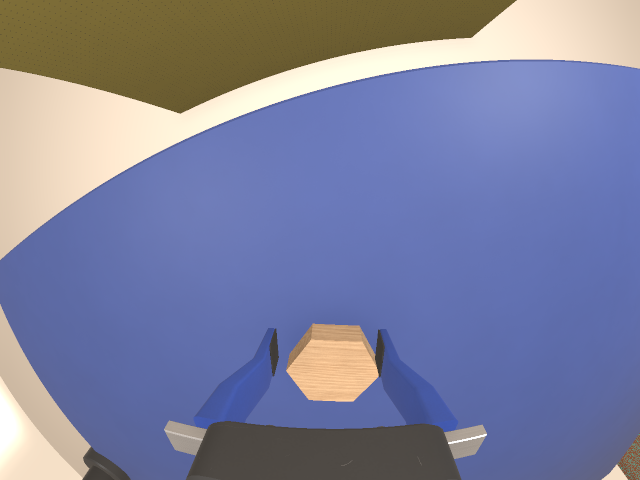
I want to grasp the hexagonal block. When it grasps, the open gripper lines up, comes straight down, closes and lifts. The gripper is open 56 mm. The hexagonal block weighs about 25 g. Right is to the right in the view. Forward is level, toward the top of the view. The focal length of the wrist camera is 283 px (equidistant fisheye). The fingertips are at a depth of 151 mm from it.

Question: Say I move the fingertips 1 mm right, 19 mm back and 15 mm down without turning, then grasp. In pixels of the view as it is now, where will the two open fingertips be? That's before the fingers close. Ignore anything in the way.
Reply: [284, 354] and [371, 355]

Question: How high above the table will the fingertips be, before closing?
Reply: 8 mm

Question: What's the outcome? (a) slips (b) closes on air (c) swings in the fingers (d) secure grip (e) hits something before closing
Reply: e
